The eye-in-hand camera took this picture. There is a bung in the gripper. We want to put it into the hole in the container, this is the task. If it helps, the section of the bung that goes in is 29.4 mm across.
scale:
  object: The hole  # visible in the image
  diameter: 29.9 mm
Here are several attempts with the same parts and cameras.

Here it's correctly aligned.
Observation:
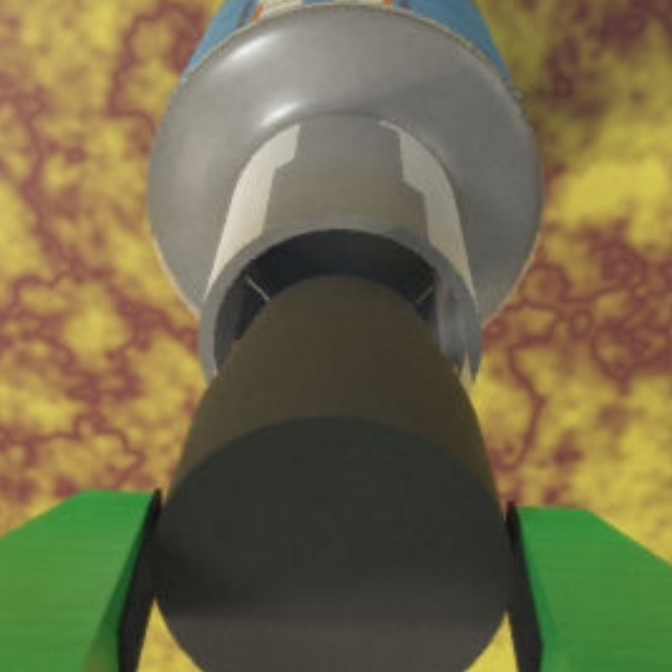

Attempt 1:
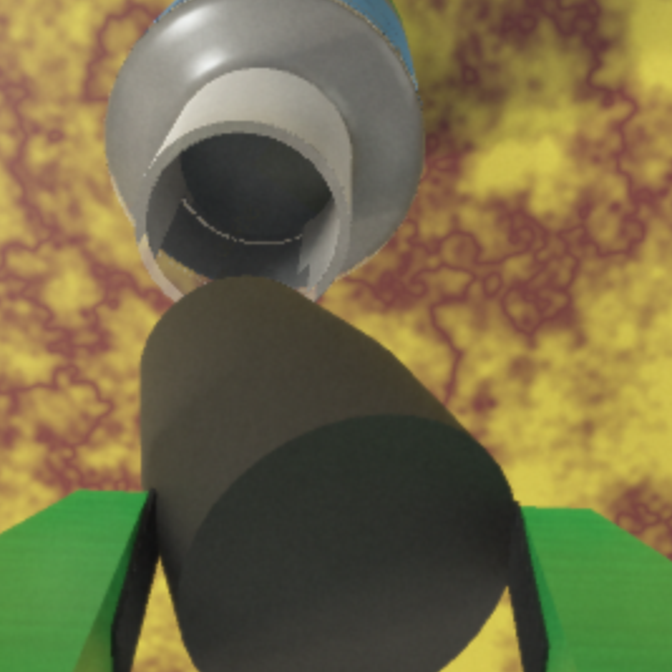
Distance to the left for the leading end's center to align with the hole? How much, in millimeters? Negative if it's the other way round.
3.6

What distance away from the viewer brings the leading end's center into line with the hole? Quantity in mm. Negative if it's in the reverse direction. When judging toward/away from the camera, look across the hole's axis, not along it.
2.1
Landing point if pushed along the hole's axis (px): x=267, y=219

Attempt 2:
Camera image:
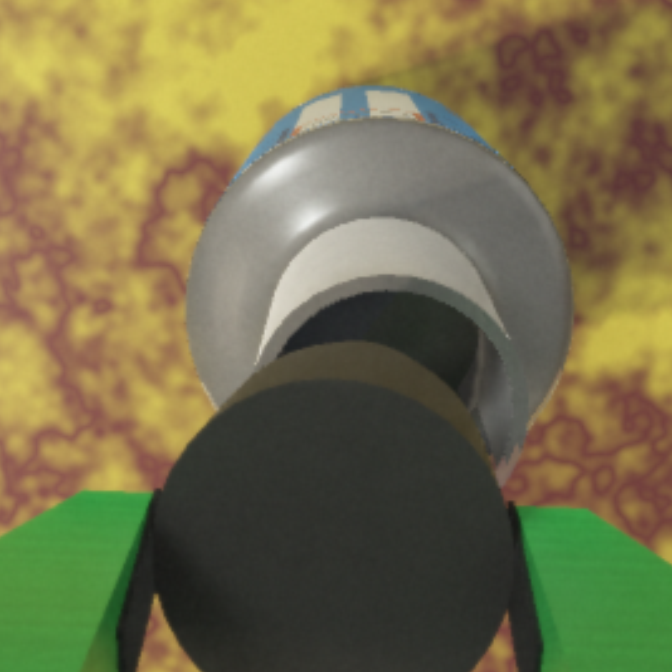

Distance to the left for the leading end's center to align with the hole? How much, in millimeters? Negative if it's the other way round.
-4.0

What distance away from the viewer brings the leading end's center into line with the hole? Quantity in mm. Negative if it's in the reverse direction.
-1.2

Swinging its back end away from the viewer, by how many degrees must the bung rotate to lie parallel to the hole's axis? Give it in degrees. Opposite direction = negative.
4.2
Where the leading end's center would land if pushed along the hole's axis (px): x=355, y=422

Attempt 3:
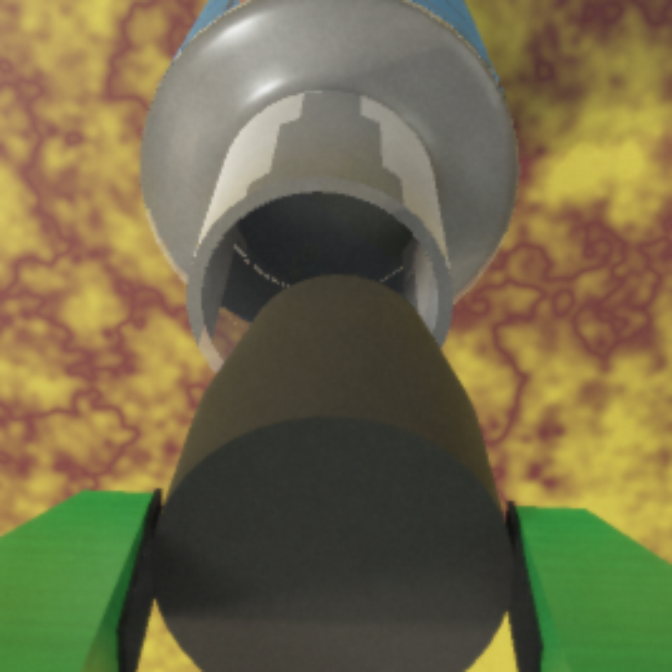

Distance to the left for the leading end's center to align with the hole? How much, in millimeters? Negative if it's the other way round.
2.7

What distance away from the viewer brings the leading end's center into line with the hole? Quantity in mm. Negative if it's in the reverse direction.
-0.6

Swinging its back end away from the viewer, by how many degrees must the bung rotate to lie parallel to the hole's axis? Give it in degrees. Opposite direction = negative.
0.0
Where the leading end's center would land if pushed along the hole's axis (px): x=340, y=309

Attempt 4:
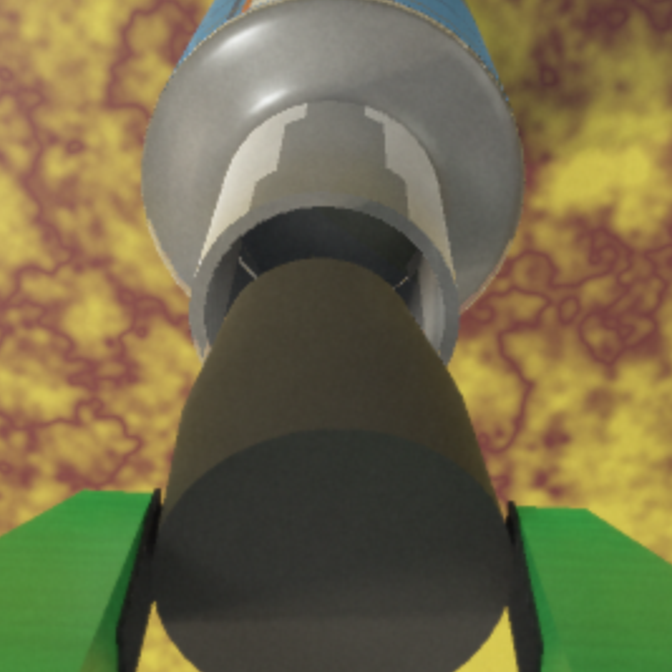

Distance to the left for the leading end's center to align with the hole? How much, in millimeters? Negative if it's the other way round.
-0.5

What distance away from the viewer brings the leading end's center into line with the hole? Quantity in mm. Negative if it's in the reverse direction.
2.5

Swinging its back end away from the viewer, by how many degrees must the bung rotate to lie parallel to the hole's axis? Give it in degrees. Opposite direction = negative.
-3.9
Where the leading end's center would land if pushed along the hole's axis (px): x=321, y=300

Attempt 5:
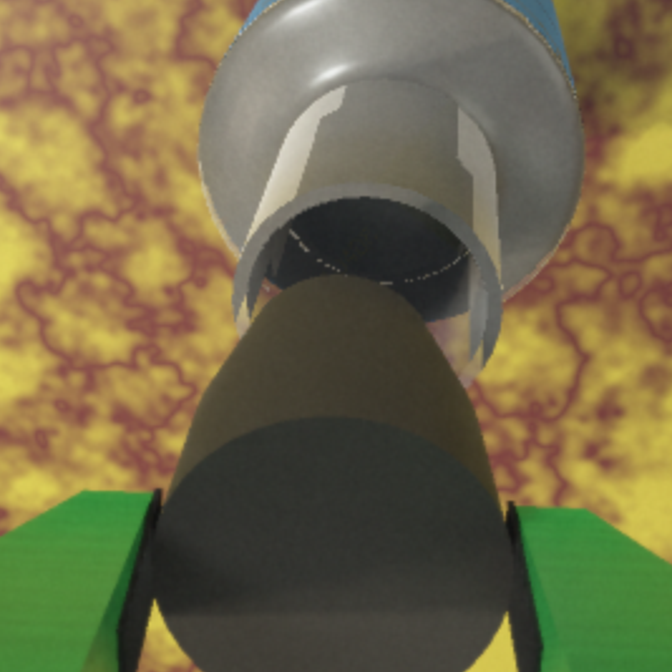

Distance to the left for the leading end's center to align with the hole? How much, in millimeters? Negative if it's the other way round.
-2.1

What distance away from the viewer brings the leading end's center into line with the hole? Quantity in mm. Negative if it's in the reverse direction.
-0.9

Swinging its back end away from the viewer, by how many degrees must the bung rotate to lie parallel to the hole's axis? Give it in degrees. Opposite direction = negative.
3.7
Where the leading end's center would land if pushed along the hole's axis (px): x=348, y=311

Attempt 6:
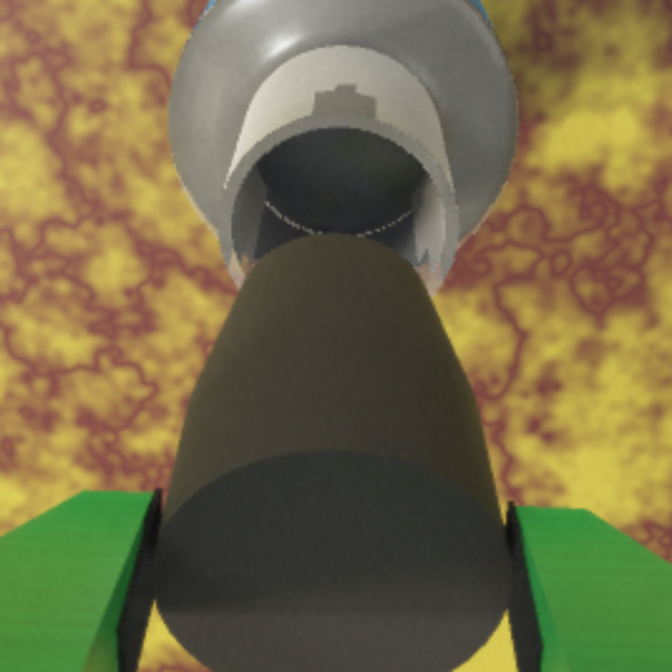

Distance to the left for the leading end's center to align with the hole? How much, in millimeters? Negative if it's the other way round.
-0.1

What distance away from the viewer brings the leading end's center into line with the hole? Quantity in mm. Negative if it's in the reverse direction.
2.9

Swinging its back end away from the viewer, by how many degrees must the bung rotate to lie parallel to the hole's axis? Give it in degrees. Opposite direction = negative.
-10.7
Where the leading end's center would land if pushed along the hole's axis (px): x=338, y=210

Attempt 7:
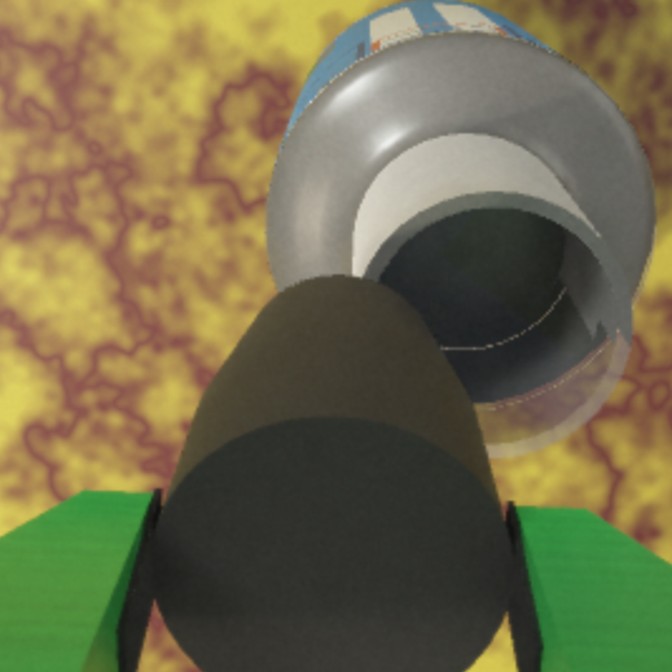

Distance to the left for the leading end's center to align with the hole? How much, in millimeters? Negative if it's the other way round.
-18.3

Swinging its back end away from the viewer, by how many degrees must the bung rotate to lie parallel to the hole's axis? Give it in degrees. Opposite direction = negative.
-7.2
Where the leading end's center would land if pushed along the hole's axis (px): x=339, y=343
